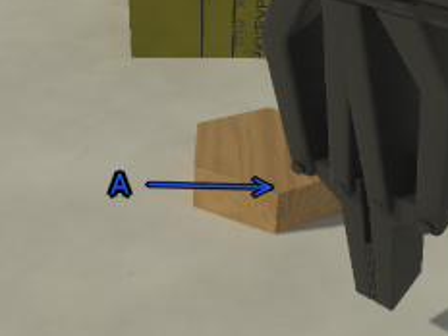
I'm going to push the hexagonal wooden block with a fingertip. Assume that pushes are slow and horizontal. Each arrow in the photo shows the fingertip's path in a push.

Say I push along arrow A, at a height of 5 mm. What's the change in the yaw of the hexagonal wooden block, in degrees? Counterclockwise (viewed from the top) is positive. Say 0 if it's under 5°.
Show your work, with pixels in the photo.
The push goes from [148, 184] to [269, 187].
In the photo, it goes mostly right.
The center of mass is at [271, 165]. Projected to the push's height, it's at [270, 176].
The push's line passes below the center of mass.
Pushing right, below the center of mass, turns it counterclockwise.
Answer: 21
